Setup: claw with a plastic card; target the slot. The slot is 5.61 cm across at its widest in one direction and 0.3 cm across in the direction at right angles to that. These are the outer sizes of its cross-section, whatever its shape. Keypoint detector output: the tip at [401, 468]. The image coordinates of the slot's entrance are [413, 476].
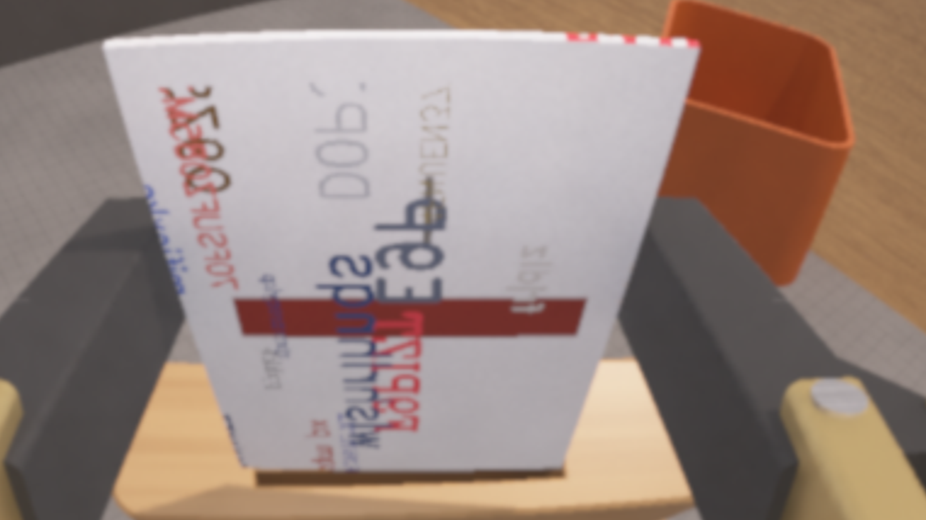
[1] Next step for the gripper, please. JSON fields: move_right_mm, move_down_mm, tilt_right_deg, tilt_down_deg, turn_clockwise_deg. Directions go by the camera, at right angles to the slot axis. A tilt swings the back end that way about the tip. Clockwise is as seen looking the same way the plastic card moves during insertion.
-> {"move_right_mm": 3.1, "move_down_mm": -0.4, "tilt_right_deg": 6, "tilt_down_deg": 13, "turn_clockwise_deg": -4}
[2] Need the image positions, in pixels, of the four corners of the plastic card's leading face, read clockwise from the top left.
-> [249, 463], [553, 463], [553, 468], [249, 468]
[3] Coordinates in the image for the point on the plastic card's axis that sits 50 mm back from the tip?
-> [401, 284]
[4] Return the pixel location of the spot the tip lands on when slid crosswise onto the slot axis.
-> [419, 466]
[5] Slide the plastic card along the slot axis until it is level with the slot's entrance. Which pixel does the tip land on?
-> [395, 478]
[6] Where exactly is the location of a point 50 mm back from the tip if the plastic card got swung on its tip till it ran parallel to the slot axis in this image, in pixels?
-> [451, 373]
